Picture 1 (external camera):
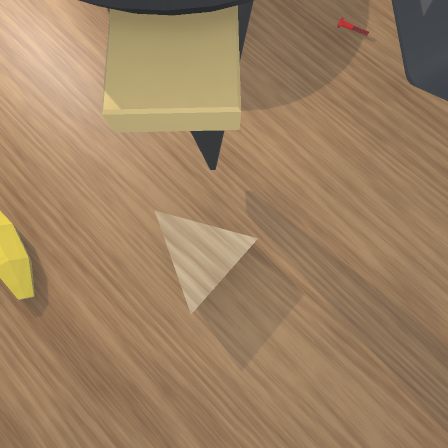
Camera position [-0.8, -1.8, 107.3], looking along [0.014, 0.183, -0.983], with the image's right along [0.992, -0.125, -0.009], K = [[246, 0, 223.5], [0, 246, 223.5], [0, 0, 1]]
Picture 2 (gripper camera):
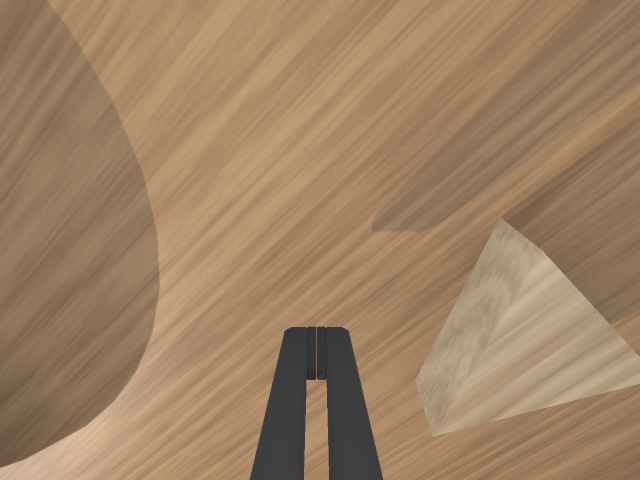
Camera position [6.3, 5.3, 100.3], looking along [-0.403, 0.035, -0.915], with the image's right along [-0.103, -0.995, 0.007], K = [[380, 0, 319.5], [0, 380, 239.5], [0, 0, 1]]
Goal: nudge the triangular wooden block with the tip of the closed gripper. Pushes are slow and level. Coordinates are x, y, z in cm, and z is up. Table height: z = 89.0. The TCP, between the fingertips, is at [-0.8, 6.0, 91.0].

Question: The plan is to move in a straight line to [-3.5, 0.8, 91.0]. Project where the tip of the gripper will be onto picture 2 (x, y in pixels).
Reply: [488, 385]

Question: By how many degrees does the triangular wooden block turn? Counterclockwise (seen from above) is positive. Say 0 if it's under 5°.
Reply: 28

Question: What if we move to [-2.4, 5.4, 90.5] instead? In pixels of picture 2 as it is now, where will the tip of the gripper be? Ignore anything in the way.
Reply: [342, 359]

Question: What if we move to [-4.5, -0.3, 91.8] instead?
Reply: [529, 426]

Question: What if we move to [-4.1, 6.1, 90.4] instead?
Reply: [324, 397]
